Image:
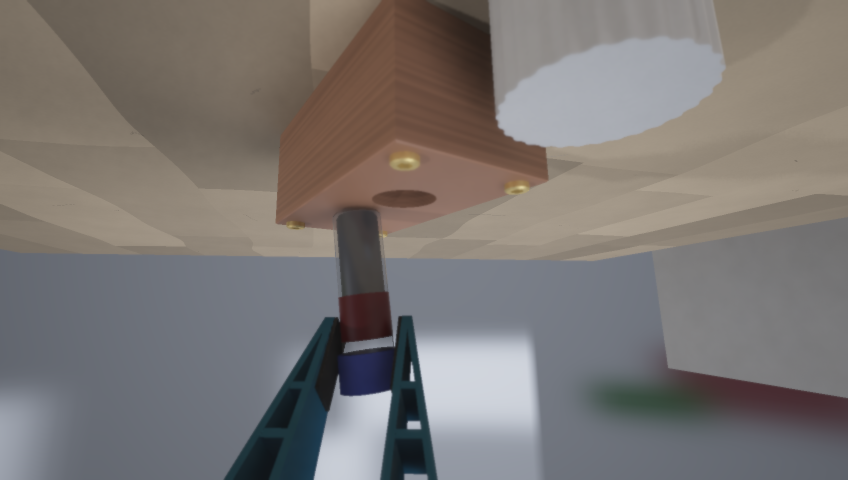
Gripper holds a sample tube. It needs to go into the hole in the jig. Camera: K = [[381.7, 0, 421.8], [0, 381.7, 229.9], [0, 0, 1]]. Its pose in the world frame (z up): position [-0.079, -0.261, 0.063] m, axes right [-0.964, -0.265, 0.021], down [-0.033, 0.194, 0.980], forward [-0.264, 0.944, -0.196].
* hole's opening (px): [404, 199]
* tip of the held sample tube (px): [356, 213]
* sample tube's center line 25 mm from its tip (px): [363, 294]
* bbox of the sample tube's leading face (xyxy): [334, 207, 377, 219]
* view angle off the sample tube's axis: 74°
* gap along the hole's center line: 0.8 mm
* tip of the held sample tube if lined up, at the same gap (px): [404, 202]
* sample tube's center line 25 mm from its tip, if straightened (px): [355, 295]
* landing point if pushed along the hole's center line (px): [356, 210]
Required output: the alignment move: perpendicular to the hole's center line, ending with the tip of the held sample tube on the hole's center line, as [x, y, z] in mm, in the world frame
[-11.7, -15.3, 0.0]
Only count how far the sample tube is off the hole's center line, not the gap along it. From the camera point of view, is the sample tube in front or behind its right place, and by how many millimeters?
Behind, 13.2 mm
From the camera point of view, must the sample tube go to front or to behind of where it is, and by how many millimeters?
To front, 13.2 mm
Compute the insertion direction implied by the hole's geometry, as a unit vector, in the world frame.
[0.00, 0.00, -1.00]
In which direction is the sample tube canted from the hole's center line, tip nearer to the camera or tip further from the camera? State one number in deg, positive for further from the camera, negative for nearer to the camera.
2
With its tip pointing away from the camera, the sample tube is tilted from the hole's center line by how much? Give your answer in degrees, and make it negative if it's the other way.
2
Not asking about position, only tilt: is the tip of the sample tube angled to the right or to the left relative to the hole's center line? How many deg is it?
left, 6°
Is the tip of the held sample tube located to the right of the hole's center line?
no
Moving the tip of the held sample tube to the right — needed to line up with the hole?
yes
